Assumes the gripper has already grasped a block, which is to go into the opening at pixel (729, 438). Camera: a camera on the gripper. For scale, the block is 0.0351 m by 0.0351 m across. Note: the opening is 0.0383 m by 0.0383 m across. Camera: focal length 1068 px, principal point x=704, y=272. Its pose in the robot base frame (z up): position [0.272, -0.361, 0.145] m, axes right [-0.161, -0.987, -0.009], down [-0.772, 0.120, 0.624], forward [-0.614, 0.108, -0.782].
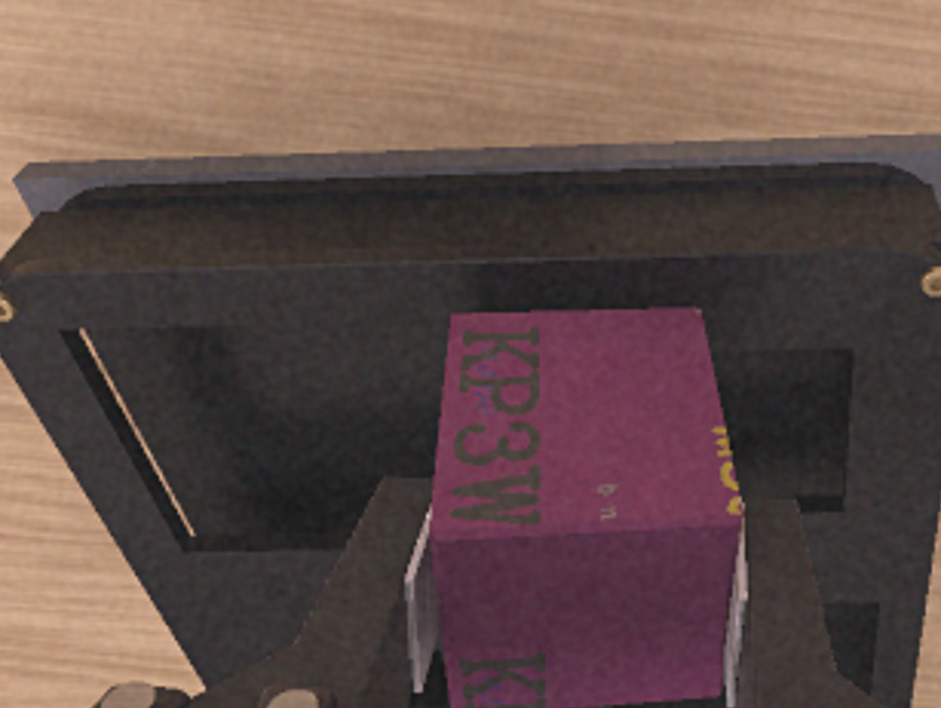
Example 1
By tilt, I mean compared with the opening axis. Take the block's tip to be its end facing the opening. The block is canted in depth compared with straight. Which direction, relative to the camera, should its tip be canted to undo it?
Toward the camera

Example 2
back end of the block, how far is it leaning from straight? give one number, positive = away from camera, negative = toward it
-4°

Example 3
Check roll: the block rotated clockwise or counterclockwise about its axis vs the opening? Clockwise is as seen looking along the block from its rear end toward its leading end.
Clockwise

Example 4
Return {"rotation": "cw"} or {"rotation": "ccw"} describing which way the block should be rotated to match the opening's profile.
{"rotation": "ccw"}

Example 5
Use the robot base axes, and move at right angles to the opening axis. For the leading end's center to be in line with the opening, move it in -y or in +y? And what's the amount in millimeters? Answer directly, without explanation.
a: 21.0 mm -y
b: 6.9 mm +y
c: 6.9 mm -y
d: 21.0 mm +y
a

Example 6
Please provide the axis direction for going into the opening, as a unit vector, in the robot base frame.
[0.00, 0.00, -1.00]

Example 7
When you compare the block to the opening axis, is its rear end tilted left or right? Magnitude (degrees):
Right, 8°

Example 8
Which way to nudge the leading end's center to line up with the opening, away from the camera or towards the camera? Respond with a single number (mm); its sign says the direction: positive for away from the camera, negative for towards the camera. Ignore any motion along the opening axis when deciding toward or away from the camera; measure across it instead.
+10.5

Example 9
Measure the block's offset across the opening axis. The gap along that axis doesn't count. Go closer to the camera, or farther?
Farther.

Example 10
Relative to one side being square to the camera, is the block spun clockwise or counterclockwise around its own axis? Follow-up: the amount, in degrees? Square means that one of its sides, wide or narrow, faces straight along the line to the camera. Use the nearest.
Clockwise, 2°

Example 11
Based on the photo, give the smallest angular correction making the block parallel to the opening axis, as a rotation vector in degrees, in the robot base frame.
[-8, -2, 0]

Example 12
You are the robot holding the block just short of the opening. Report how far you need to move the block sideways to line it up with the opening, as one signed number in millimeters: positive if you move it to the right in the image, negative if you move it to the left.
+24.1 mm

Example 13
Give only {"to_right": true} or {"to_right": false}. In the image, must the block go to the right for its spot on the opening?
{"to_right": true}

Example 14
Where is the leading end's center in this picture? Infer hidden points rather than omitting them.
x=578, y=399

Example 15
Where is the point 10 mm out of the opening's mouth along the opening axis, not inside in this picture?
x=730, y=486

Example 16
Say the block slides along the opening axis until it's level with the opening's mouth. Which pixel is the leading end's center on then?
x=580, y=383

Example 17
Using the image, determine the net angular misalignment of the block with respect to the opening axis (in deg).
9°
